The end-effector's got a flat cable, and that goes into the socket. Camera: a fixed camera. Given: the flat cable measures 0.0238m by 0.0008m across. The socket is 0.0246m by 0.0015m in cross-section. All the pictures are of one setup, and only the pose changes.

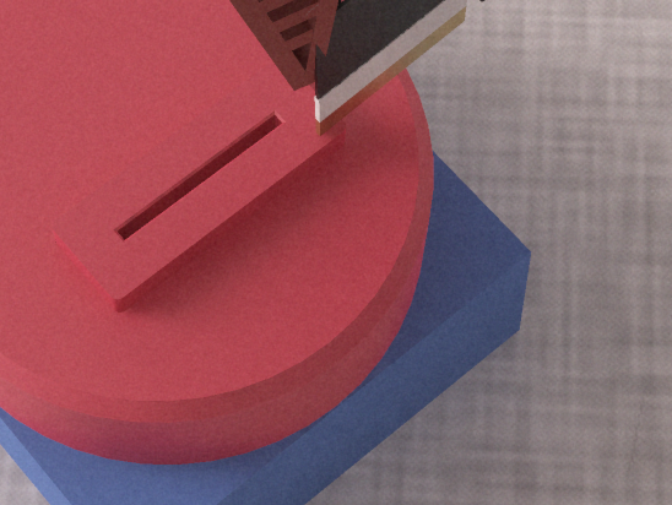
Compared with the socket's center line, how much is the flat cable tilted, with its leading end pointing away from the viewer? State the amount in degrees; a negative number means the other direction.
3
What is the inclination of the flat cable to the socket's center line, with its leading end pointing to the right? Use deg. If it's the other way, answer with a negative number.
2
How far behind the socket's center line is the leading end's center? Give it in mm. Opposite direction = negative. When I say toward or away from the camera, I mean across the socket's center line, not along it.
14
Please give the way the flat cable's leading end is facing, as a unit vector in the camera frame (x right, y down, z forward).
[0.03, 0.33, 0.94]

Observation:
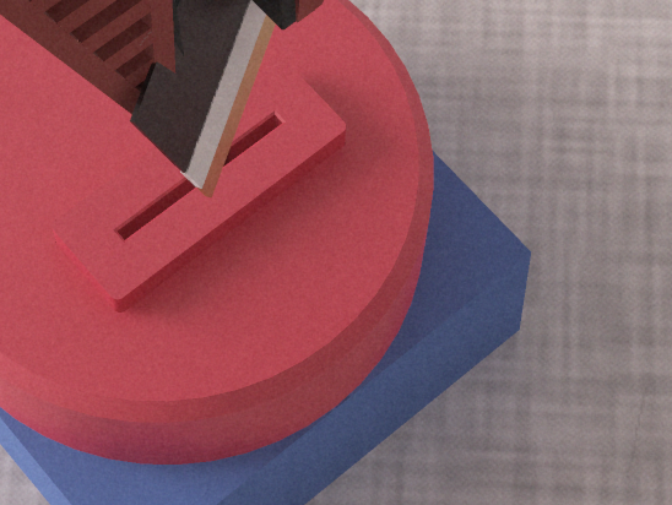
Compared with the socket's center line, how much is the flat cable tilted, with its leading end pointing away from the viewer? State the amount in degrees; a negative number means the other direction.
9
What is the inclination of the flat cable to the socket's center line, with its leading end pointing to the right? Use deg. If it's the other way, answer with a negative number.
14
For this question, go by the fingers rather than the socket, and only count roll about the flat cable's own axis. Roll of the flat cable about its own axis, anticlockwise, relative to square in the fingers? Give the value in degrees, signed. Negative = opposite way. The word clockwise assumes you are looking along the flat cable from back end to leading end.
29
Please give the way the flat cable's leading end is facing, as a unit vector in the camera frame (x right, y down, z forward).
[0.22, 0.21, 0.95]

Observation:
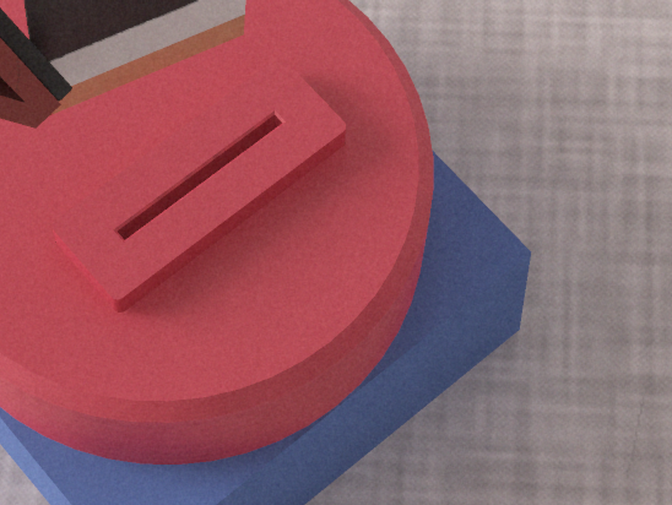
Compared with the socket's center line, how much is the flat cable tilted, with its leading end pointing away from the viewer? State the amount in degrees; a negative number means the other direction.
-2
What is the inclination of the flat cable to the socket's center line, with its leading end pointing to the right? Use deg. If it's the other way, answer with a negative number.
-3
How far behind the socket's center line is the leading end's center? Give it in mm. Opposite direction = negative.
-1
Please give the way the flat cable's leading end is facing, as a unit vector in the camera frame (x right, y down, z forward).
[-0.06, 0.41, 0.91]

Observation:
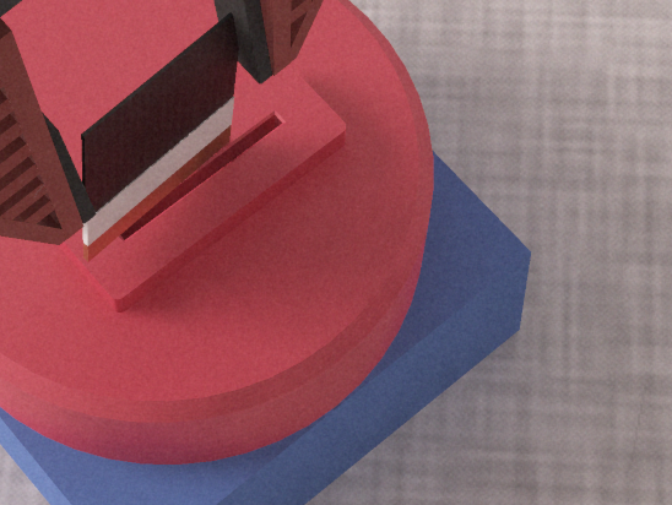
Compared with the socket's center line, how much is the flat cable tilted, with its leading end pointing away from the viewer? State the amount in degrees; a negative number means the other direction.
-3
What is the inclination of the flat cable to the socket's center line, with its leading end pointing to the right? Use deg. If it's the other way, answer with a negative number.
-6
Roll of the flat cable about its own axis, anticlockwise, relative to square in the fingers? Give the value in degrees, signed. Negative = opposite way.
7
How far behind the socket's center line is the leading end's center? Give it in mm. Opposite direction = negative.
-3
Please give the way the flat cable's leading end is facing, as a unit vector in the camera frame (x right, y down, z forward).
[-0.09, 0.44, 0.89]

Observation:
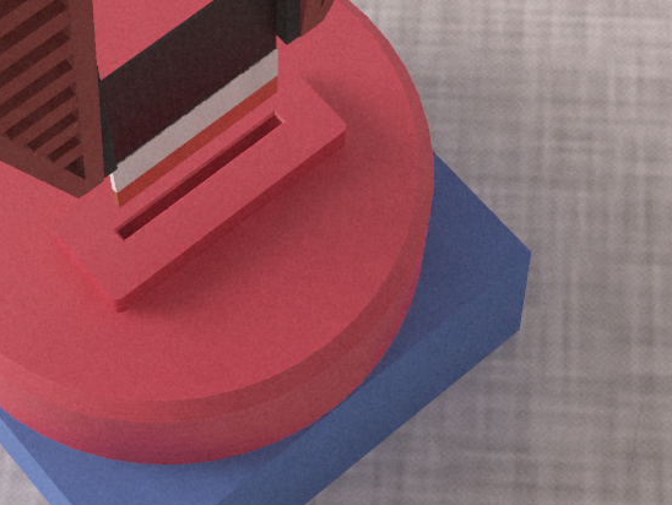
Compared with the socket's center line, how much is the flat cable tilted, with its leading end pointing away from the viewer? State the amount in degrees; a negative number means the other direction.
0
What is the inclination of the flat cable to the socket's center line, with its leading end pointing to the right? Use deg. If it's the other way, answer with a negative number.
0
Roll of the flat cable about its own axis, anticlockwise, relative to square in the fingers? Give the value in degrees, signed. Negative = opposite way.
0
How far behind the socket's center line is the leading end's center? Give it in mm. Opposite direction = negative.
0
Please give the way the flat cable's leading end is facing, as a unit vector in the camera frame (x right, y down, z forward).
[0.00, 0.38, 0.92]

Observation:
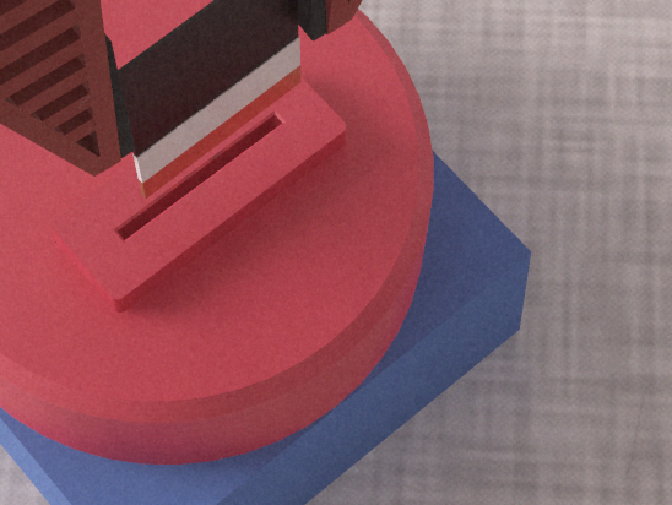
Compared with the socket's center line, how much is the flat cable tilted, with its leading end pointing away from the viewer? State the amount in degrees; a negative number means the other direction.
-1
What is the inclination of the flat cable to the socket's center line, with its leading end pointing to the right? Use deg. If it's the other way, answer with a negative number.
1
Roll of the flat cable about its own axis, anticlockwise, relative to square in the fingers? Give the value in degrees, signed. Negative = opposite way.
6
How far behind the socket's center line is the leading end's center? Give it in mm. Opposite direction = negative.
2
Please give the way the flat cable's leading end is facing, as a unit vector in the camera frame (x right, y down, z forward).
[0.03, 0.40, 0.91]

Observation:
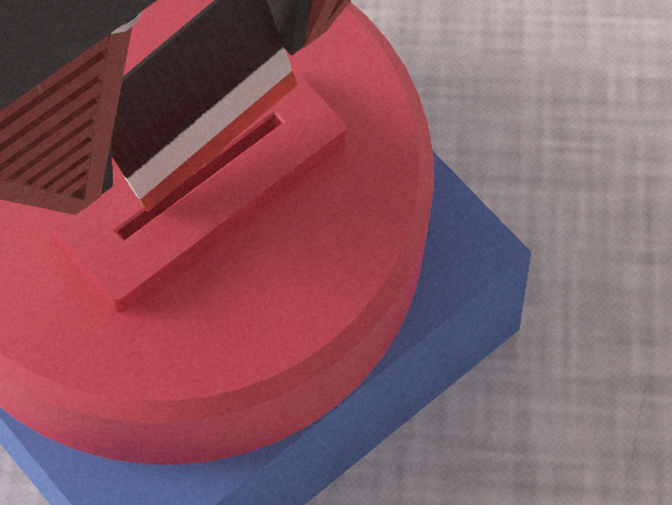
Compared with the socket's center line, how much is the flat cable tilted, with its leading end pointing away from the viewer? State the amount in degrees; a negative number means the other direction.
2
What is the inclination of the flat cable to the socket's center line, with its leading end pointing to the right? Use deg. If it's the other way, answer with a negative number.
10
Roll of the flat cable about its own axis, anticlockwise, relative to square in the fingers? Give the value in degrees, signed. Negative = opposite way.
0
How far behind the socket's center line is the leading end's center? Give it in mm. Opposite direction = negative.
2
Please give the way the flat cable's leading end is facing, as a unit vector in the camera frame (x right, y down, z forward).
[0.16, 0.33, 0.93]
